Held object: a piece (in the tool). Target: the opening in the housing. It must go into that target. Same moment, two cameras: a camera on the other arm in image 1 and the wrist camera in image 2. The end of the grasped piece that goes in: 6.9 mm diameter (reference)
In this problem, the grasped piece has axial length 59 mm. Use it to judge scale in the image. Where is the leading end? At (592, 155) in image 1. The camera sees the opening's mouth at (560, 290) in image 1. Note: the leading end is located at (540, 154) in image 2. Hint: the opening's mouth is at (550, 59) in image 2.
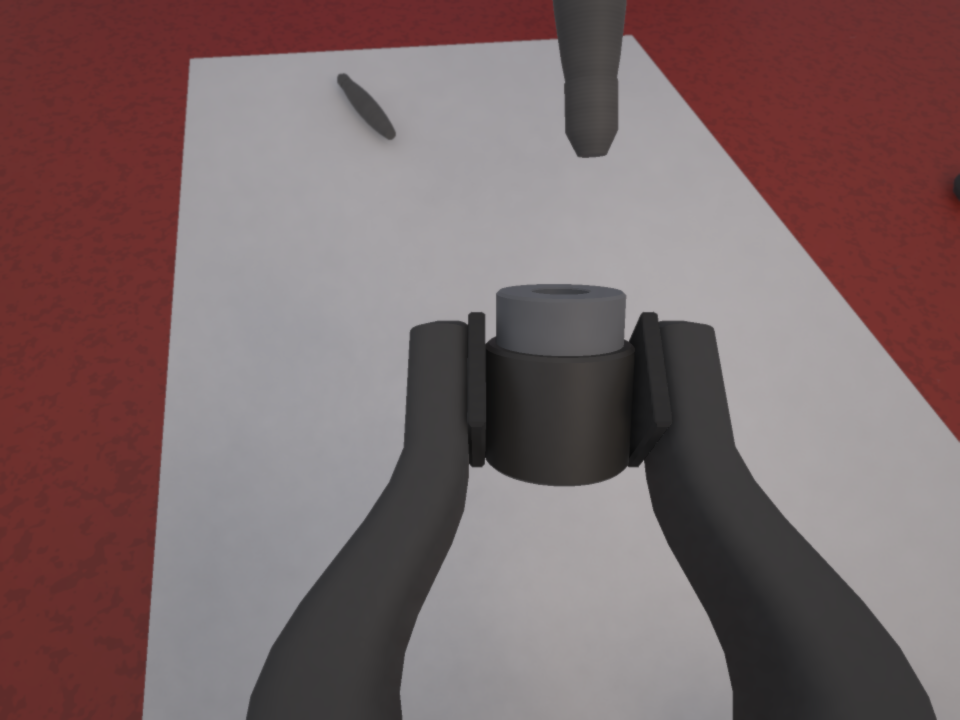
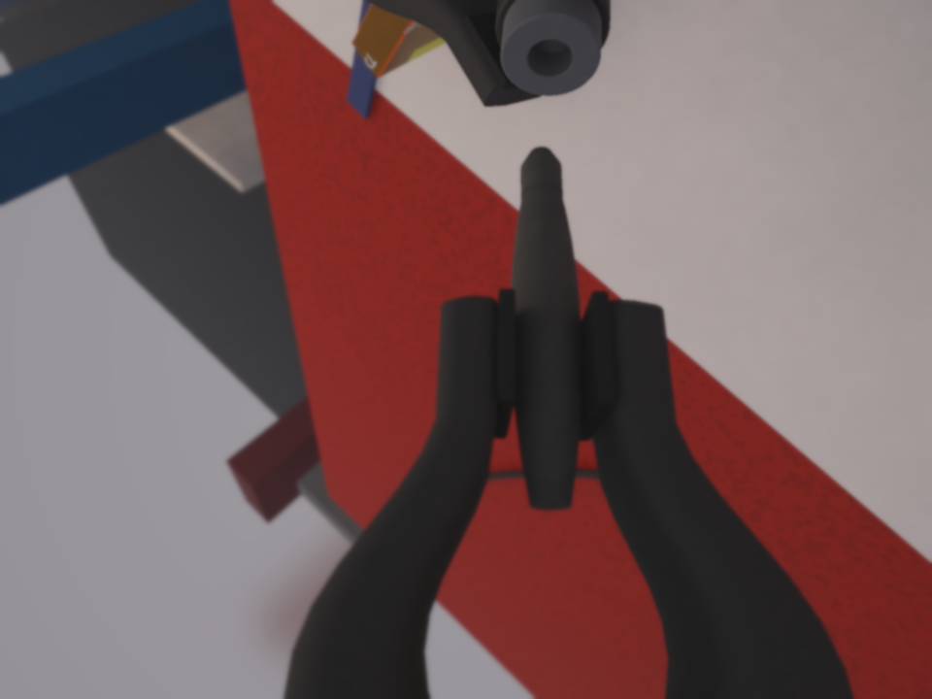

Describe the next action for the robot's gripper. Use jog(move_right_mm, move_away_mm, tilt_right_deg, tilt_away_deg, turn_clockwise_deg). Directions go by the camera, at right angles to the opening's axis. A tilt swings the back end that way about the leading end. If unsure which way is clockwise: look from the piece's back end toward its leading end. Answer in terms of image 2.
jog(0.5, -4.0, -4, 1, 0)
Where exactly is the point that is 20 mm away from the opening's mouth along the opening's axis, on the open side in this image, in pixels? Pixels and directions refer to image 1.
(564, 134)
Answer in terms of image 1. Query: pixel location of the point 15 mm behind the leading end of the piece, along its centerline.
(590, 32)
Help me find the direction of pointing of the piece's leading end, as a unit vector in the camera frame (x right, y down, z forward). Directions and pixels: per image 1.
[0.04, 0.98, 0.17]
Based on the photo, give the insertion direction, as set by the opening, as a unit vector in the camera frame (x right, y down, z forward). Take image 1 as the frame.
[0.00, 0.97, 0.23]
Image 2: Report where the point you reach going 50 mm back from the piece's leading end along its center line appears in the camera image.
(548, 441)
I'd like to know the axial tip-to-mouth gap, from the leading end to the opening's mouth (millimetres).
17.5 mm
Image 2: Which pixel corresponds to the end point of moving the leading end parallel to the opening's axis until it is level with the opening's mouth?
(545, 77)
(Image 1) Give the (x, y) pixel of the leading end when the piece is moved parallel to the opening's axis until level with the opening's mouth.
(587, 289)
